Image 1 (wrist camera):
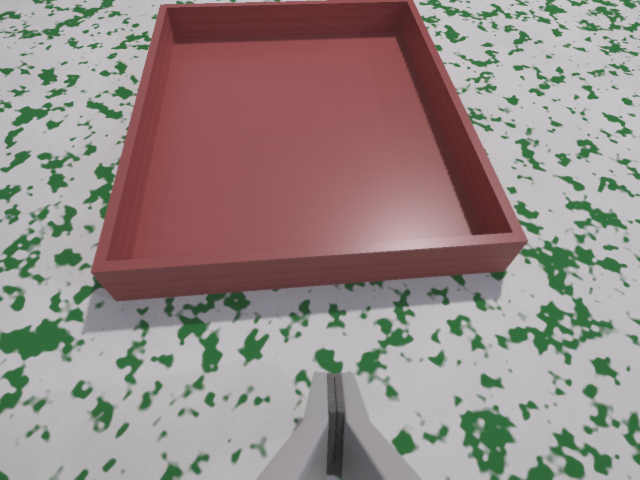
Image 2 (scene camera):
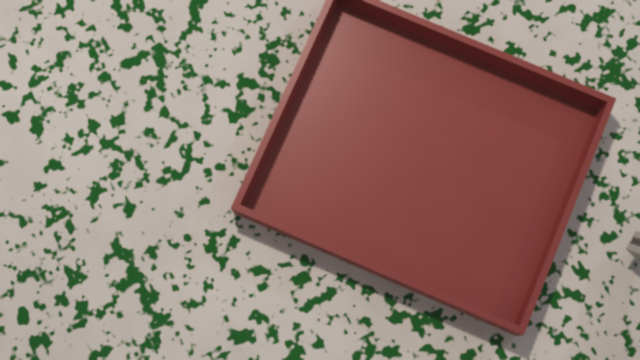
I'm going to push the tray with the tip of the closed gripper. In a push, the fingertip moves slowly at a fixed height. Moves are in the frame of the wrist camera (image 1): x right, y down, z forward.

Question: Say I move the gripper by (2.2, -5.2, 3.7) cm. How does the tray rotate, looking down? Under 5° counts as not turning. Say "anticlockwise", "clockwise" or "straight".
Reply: anticlockwise

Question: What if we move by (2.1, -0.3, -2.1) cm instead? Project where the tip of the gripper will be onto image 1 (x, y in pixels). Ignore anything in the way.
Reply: (419, 420)

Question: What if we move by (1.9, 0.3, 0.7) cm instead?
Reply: (392, 400)
